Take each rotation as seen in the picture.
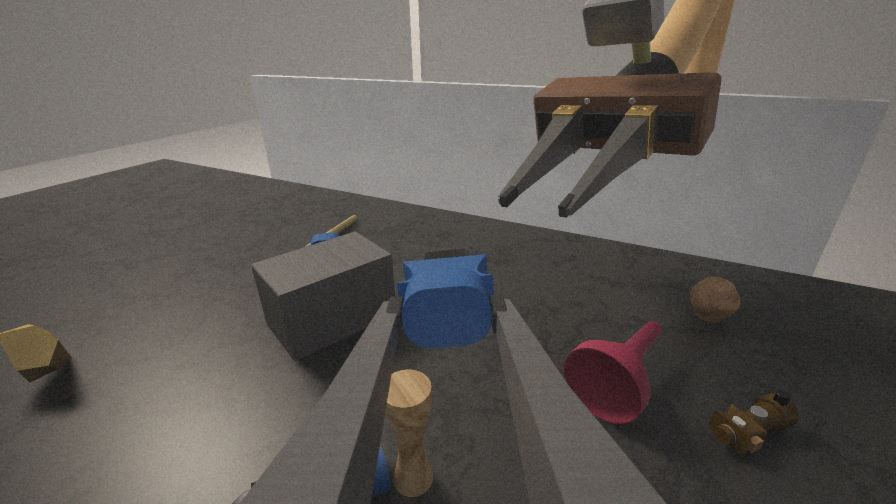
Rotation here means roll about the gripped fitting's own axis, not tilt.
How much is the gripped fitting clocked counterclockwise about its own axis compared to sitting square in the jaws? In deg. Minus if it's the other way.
+4
